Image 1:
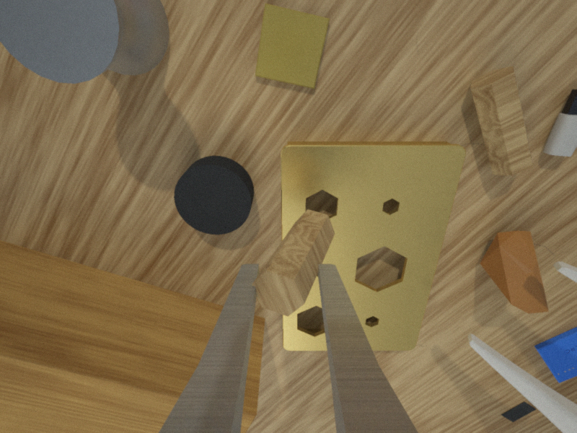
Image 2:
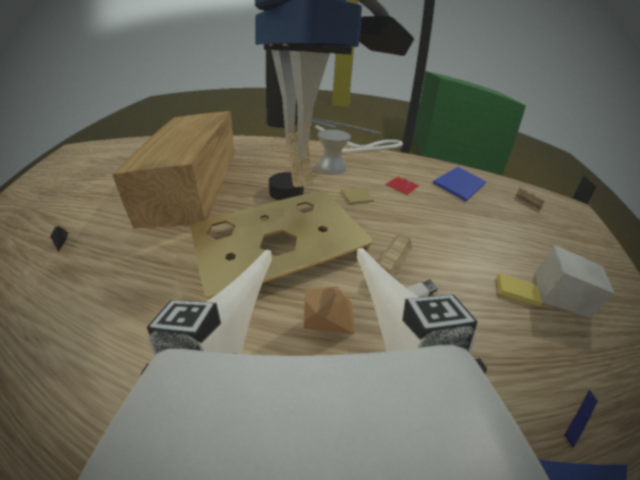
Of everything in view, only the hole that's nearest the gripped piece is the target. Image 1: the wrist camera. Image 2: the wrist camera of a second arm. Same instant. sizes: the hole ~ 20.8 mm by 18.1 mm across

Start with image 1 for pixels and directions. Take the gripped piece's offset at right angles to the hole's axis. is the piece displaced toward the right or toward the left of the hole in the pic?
toward the left
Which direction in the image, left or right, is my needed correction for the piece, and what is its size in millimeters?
Right, 5.4 mm
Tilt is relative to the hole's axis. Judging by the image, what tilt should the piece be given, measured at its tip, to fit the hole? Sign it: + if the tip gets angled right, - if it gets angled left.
-19.0°
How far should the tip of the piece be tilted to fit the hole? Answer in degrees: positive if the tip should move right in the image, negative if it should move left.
-19.0°
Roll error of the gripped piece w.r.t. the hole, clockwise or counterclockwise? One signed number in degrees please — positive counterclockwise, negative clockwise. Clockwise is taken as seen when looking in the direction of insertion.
22.6
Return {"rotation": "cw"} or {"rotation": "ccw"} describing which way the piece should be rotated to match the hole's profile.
{"rotation": "cw"}
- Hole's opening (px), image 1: (321, 206)
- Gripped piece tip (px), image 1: (314, 227)
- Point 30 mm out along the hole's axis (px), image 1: (327, 233)
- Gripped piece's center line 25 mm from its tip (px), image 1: (299, 254)
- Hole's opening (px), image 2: (305, 207)
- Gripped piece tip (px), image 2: (303, 184)
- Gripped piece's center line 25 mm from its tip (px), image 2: (299, 159)
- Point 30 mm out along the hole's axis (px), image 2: (305, 181)
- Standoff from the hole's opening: 2.41 cm
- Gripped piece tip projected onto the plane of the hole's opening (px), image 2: (302, 204)
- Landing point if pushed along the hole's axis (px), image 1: (311, 206)
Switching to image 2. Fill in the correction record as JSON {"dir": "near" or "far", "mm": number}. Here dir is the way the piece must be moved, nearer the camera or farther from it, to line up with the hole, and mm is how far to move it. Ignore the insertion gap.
{"dir": "near", "mm": 5.0}
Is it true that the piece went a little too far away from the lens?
Yes
